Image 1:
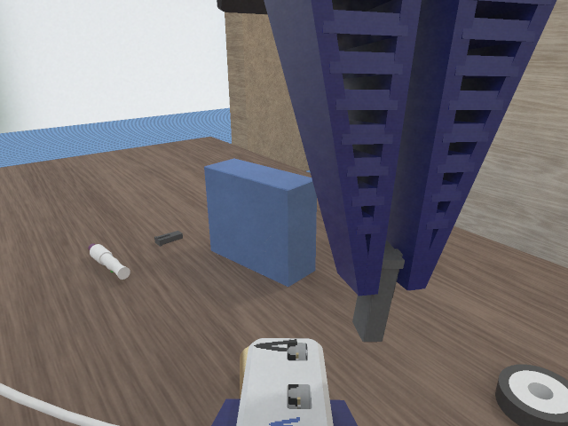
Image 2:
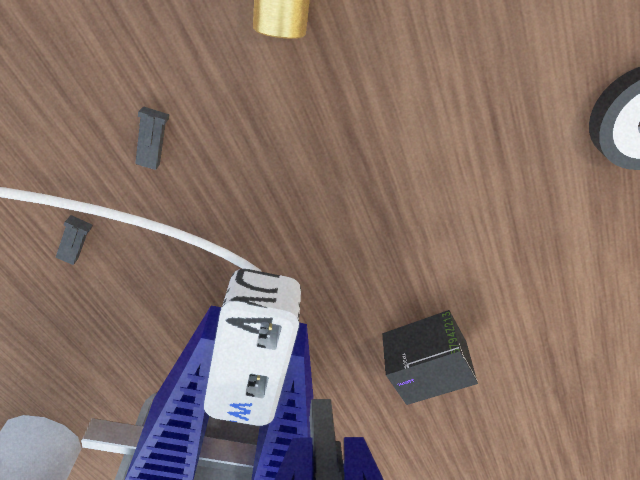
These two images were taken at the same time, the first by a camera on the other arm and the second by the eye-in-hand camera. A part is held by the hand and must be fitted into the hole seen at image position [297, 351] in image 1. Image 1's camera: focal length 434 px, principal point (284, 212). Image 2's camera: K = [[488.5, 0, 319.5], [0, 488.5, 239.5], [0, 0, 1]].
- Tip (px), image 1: (366, 331)
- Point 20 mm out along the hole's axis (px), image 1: (298, 281)
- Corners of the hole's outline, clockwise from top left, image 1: (287, 342), (307, 342), (308, 360), (287, 360)
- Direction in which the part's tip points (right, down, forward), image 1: [-0.11, 0.93, 0.36]
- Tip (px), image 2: (320, 408)
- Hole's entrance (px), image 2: (268, 336)
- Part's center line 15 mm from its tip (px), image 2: (325, 465)
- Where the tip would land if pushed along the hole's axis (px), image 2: (320, 375)
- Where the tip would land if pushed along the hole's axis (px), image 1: (364, 375)
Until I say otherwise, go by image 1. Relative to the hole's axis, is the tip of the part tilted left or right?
Left
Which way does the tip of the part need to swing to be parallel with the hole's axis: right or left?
Right
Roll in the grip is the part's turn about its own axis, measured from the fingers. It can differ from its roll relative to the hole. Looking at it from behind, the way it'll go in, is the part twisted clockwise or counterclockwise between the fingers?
clockwise
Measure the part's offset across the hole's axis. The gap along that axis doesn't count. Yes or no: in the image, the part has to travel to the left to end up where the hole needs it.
Yes
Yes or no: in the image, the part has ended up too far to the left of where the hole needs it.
No
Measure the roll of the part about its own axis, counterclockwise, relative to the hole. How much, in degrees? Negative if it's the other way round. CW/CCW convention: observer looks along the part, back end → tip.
+10
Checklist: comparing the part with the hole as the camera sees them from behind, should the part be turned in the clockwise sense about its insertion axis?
Yes
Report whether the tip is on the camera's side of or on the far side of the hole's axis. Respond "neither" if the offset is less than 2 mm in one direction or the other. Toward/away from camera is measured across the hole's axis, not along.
Camera's side
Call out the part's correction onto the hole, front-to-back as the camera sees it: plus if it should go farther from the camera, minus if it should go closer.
+7.9 mm
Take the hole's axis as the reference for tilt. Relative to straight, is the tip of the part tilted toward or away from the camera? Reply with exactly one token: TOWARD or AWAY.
AWAY
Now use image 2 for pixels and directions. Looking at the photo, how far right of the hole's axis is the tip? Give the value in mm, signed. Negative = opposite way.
+14.3
